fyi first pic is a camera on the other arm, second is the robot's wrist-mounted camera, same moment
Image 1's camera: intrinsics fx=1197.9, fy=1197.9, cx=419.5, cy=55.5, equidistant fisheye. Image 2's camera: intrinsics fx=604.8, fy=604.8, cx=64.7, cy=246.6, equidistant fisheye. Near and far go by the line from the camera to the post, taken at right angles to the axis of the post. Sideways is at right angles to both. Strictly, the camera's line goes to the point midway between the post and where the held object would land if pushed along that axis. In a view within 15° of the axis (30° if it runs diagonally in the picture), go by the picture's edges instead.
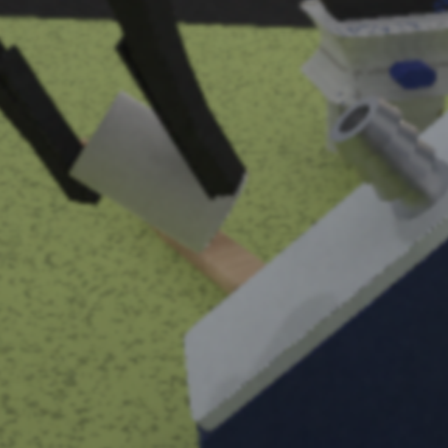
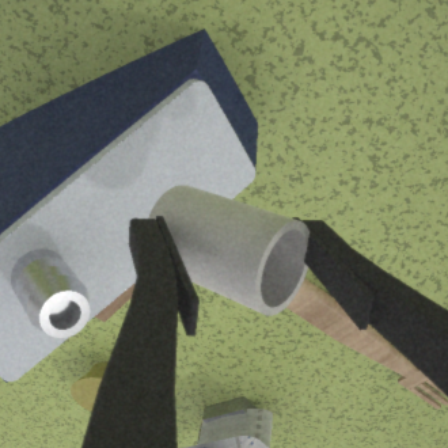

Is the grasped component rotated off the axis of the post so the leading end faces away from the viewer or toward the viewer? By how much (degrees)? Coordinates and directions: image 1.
Toward, 14.0 degrees
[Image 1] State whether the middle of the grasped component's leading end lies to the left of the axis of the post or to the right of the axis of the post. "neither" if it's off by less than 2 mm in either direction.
Left
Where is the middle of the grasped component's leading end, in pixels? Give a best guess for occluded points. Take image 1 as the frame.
[223, 212]
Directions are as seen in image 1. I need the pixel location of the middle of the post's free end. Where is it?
[354, 118]
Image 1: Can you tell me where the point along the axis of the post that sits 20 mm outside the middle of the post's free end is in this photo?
[290, 51]
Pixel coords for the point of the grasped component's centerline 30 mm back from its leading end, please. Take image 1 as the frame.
[99, 134]
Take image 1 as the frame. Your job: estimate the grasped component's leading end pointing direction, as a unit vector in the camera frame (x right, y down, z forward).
[0.82, 0.54, 0.19]
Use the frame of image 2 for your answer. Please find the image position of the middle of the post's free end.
[65, 315]
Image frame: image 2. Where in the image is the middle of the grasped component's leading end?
[174, 226]
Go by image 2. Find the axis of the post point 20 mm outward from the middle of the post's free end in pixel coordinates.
[94, 358]
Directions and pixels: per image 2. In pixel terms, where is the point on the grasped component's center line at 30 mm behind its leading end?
[280, 267]
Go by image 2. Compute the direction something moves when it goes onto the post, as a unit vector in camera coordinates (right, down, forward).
[-0.30, -0.36, 0.88]
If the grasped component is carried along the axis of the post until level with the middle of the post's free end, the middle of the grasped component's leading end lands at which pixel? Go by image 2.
[167, 221]
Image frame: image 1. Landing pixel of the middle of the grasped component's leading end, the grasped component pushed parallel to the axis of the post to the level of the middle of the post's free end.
[235, 224]
